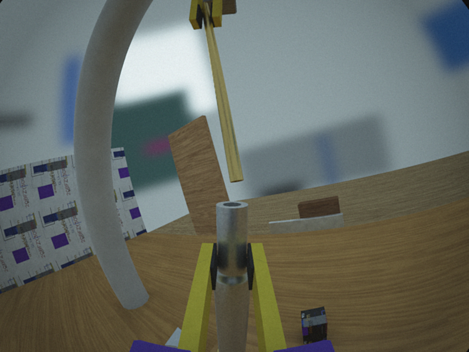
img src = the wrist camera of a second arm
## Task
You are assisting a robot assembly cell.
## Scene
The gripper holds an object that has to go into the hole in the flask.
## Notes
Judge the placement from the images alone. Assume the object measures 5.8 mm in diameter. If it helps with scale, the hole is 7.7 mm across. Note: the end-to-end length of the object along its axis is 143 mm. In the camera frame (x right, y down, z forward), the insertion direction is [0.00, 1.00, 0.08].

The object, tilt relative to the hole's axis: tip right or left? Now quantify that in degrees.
10° right
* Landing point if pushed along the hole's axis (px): (236, 204)
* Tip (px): (236, 181)
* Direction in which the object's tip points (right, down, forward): [0.17, 0.97, -0.15]
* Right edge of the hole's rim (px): (241, 204)
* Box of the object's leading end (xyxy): [230, 179, 243, 182]
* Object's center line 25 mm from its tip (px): (227, 126)
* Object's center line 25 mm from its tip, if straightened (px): (236, 120)
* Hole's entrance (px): (232, 204)

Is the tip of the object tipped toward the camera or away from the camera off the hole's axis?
Toward

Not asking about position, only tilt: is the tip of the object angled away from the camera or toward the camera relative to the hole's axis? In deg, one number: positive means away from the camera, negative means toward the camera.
-13
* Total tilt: 17°
